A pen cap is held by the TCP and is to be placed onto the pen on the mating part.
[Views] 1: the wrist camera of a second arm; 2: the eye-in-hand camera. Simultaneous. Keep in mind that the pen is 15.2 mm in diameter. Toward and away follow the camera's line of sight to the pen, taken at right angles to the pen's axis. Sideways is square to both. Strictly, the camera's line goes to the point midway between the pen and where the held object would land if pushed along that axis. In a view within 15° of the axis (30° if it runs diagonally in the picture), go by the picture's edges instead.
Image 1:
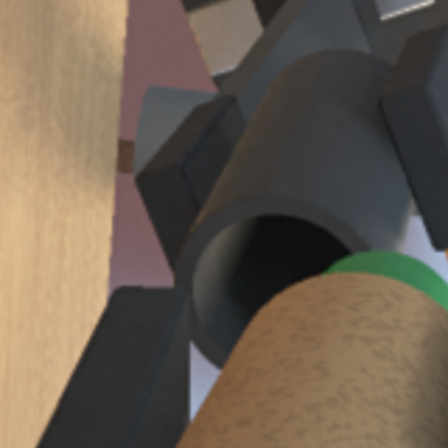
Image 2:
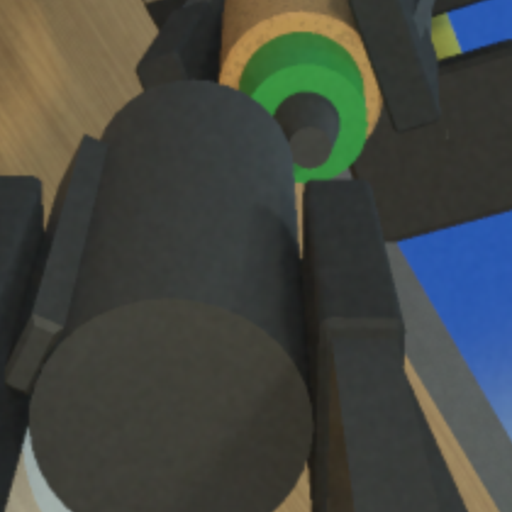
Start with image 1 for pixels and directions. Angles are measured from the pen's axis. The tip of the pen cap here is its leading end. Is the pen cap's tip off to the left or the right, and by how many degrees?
The right, 4.1°

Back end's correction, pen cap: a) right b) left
a

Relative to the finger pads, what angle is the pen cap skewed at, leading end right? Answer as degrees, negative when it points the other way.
0.2

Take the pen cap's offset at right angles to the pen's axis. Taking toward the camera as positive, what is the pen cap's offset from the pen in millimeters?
-7.5 mm

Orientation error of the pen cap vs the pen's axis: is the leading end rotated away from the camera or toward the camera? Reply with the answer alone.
away
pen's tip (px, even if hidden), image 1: (398, 291)
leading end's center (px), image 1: (280, 296)
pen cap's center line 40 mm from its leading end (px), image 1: (338, 141)
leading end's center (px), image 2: (193, 173)
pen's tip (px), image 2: (309, 148)
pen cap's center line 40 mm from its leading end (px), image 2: (173, 397)
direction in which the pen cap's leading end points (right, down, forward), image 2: [0.00, -0.25, 0.97]
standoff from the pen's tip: 4.6 mm
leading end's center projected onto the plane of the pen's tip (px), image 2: (195, 159)
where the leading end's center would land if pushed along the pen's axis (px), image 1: (269, 314)
